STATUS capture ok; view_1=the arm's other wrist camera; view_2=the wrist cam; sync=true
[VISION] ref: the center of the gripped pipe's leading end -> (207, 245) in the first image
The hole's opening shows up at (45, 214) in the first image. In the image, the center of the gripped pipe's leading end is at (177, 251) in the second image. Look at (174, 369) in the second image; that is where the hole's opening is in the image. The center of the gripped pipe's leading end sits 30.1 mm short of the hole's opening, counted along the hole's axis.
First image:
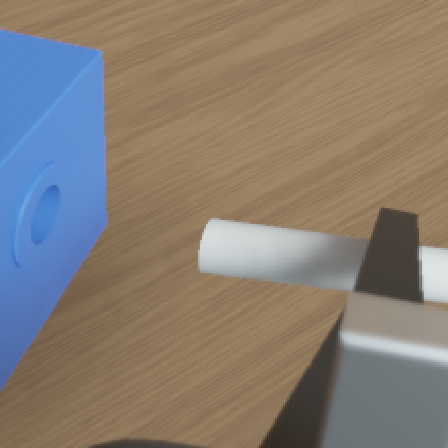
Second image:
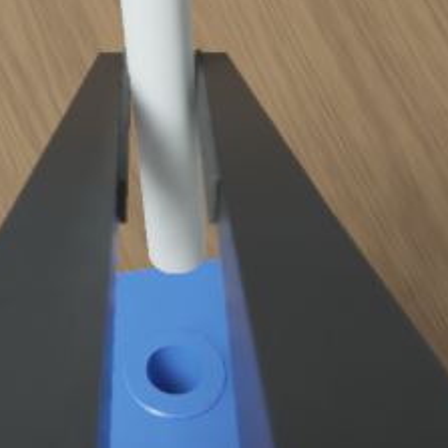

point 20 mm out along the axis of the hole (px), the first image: (153, 235)
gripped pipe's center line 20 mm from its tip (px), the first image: (310, 258)
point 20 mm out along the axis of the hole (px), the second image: (176, 293)
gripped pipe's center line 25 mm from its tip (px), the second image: (167, 138)
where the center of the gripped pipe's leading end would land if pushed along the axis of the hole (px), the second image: (174, 369)
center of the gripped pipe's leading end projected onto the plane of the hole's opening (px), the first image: (45, 215)
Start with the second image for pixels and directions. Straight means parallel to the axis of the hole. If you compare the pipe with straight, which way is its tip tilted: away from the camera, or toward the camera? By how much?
Away from the camera, 2 degrees
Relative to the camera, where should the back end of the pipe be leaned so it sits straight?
Away from the camera
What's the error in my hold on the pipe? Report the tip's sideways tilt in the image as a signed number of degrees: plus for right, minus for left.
5°
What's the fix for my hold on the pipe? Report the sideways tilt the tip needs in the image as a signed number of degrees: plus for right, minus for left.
-5°
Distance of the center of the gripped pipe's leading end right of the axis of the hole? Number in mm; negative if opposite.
0
